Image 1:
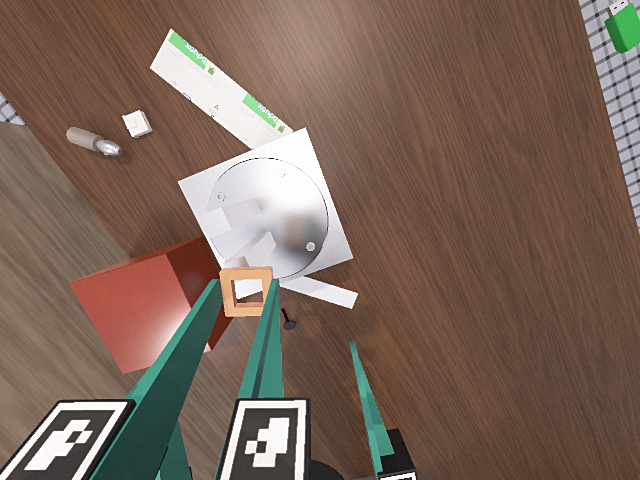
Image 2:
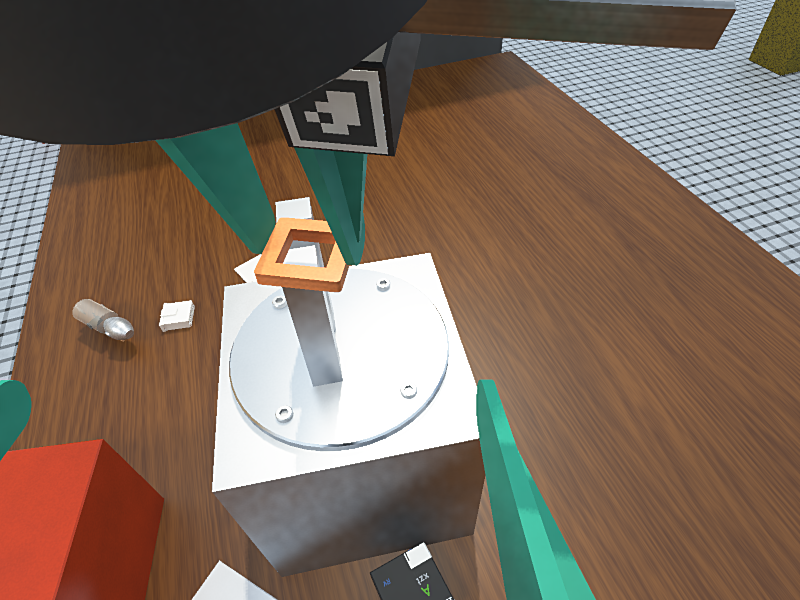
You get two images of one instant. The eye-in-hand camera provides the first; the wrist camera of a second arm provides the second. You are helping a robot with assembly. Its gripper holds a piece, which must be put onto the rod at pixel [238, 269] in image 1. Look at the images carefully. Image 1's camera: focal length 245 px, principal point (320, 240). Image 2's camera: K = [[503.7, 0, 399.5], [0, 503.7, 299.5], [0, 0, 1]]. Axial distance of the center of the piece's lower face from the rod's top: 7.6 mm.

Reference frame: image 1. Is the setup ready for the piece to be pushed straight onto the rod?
No. Turn the piece 20° anticlockwise, as seen from its rear end. Shift the piece 7 mm to the left and 6 mm toward the top of the picture. Then guide it straight on.
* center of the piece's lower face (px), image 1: (250, 289)
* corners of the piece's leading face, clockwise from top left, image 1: (222, 267), (272, 265), (276, 310), (228, 311)
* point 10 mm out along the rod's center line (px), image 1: (231, 278)
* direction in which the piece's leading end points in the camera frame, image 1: [-0.01, -0.25, 0.97]
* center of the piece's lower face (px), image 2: (310, 259)
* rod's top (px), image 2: (297, 260)
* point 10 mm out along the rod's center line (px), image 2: (290, 234)
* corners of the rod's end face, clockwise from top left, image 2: (277, 251), (314, 245), (317, 270), (278, 277)
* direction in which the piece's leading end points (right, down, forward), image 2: [0.01, 0.66, 0.75]
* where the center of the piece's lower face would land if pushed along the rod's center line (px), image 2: (314, 279)
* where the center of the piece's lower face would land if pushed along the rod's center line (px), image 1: (254, 282)
